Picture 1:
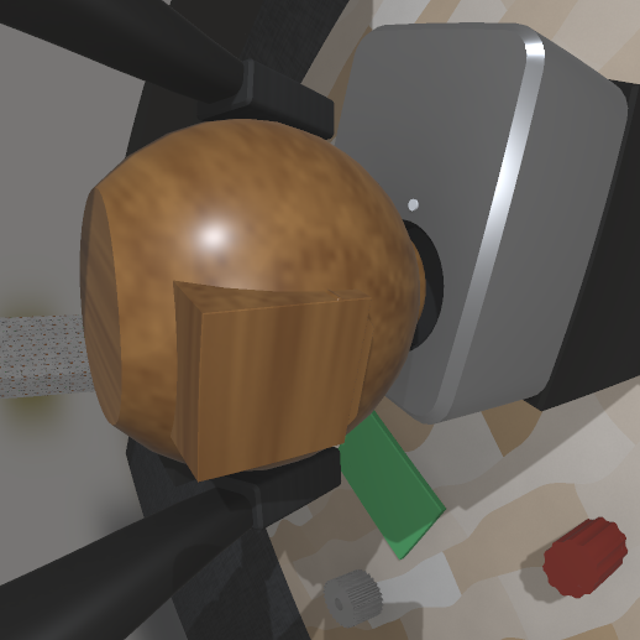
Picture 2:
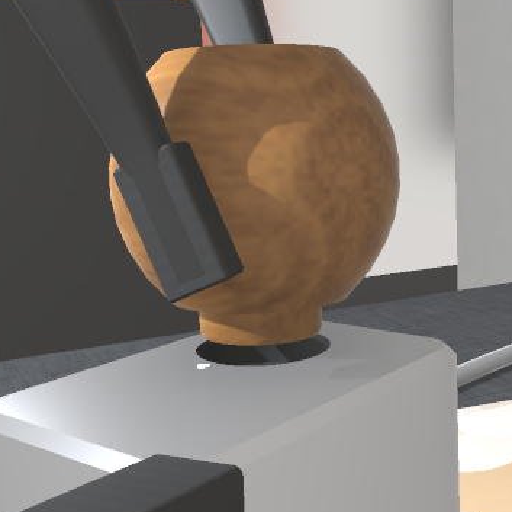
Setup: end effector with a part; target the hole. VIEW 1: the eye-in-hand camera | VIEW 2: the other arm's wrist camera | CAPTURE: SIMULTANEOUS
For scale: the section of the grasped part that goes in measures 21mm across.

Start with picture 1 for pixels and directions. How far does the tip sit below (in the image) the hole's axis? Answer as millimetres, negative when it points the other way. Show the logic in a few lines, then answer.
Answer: Tip at (384, 284), hole at (394, 286)
Gap along the axis ≈ 2.5 mm
Pushed straight in, it lands at (395, 284)
Its miss has a component of 2.0 px toward the top of the picture
Scale that way ≈ 5.78 px/mm
Offset = 2.0 / 5.78 = 0.3 mm
=> -0.3
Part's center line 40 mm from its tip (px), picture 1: (150, 302)
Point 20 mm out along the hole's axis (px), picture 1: (295, 287)
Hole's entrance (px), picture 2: (263, 346)
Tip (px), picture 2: (261, 332)
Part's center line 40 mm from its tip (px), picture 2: (253, 98)
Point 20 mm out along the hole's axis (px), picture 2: (257, 231)
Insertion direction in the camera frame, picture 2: [0.04, 0.99, 0.13]
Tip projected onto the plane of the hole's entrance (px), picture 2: (262, 346)
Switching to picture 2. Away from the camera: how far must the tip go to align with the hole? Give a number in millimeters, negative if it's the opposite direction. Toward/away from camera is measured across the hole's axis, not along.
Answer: 0.3
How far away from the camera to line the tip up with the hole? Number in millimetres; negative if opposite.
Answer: 0.3
